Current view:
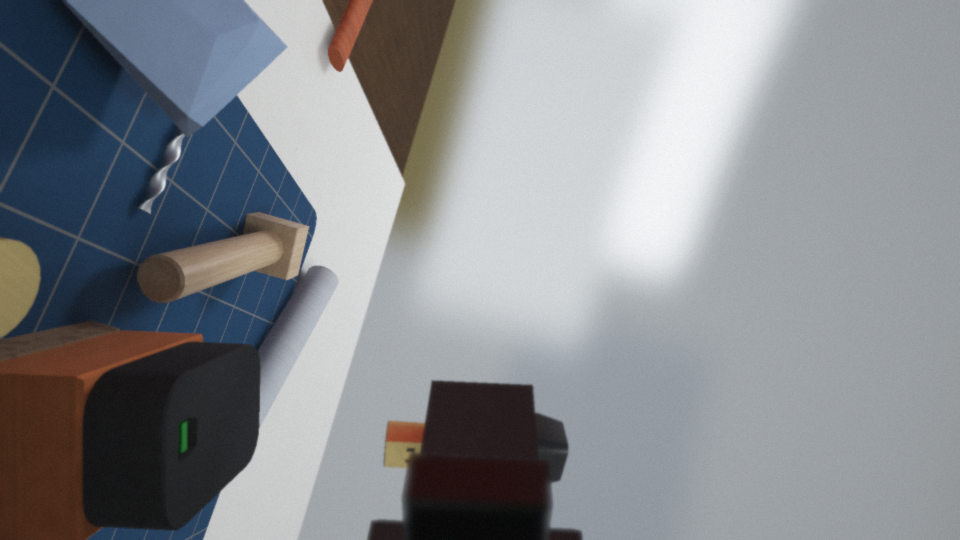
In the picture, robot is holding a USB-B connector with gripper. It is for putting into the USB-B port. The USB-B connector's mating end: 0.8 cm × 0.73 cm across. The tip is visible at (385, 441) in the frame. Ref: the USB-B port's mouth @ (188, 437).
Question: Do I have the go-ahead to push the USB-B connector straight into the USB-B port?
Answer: Not yet. Tilt the USB-B connector's tail end 8 degrees to the near side, pivoting on its tip. Twist it 26 degrees clockwise, as seen from its tail end. Shift the USB-B connector 1.0 mm toward the bottom of the picture and 1.4 mm to the near side. Then slide it straight in.
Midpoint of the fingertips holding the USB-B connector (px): (480, 428)
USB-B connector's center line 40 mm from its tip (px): (559, 450)
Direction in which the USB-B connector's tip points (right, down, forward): [-0.99, -0.09, -0.11]
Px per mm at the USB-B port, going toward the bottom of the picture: 4.8

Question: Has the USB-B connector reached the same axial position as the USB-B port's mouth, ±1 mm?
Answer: No
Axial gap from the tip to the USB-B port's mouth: 43.7 mm
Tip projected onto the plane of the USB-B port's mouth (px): (191, 432)
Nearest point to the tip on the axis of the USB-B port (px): (384, 446)
